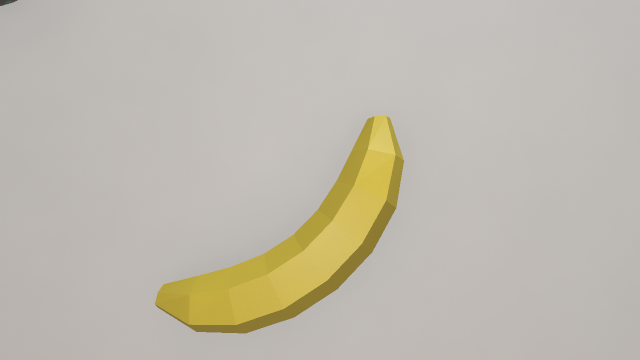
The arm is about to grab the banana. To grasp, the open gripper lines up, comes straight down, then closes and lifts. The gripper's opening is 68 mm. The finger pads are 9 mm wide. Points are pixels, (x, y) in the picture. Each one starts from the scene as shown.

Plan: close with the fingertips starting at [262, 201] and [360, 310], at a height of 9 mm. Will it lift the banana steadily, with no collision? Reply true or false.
true

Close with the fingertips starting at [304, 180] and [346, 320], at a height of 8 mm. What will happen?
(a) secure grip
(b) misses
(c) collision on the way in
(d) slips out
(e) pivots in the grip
a

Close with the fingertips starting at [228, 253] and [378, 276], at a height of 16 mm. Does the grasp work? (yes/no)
no
